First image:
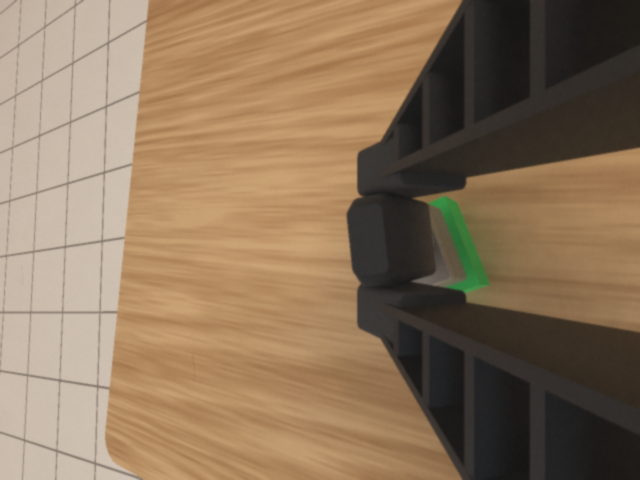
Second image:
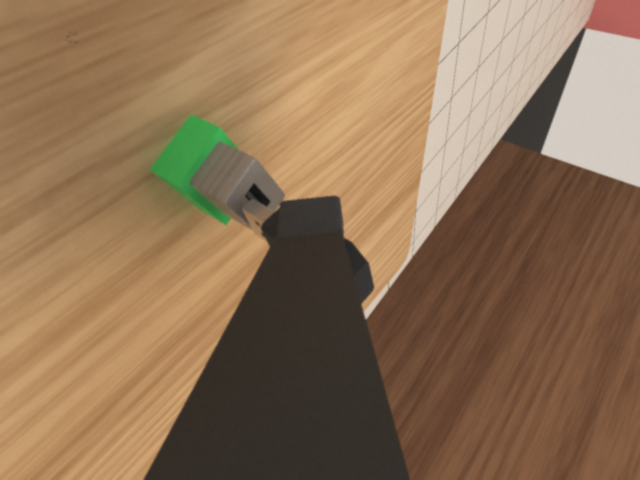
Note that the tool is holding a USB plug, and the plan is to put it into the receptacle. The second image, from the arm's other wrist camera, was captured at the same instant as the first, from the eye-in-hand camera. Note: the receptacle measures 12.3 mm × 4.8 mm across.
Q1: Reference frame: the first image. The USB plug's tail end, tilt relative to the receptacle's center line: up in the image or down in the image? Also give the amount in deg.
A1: Down, 4 degrees
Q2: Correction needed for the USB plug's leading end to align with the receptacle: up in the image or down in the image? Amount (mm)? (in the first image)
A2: Down, 3.1 mm
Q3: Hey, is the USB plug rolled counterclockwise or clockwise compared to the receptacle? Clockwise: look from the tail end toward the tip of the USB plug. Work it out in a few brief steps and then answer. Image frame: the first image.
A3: Across its tip, its midline runs from (422,217) to (427,262)
Matched to the receptacle, that would run from (416,219) to (433,261)
So it's rolled about 16° clockwise
Final answer: Clockwise
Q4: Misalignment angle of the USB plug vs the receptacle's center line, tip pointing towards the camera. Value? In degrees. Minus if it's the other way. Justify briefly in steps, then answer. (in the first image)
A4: If it were straight, the USB plug would be seen about 21° from end-on
It's seen about 15° from end-on
Its tail end leans 21 - 15 = 6° towards the camera, so its tip points away from the camera
Final answer: -6
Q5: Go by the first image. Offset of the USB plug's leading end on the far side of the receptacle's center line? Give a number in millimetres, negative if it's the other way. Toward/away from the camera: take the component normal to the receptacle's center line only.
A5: -4.3
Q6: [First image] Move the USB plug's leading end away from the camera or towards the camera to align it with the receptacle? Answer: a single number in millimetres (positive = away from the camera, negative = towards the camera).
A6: 4.3
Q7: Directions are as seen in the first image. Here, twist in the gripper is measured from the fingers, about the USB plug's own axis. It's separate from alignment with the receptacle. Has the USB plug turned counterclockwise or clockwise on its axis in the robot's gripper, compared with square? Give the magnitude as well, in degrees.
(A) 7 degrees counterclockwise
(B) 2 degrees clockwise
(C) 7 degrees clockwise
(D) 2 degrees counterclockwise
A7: A
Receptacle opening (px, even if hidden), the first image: (410,248)
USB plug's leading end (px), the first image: (425,240)
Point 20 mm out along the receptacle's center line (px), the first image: (379,242)
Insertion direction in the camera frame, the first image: [0.55, 0.08, 0.83]
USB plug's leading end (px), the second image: (253,216)
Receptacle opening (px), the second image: (258,198)
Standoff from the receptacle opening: 2.1 mm
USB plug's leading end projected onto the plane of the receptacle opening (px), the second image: (248,213)
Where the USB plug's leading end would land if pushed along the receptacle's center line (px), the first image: (428,240)
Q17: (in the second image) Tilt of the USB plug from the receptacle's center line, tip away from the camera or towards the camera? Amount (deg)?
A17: Away, 7 degrees
